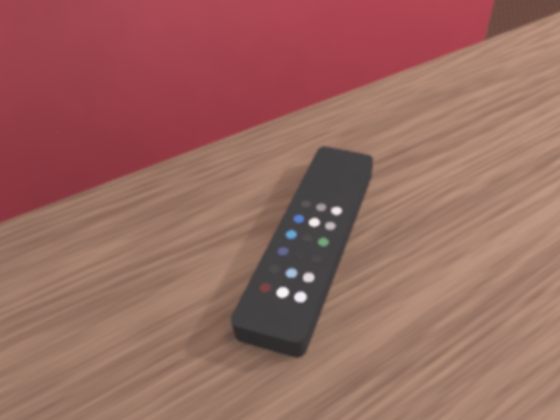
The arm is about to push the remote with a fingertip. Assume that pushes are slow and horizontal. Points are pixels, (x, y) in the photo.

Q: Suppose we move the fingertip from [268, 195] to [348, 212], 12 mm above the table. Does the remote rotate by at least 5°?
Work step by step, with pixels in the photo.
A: In the photo, it goes mostly right.
The center of mass is at [312, 235].
The push's line passes above the center of mass.
Pushing right, above the center of mass, turns it clockwise.
Answer: Yes
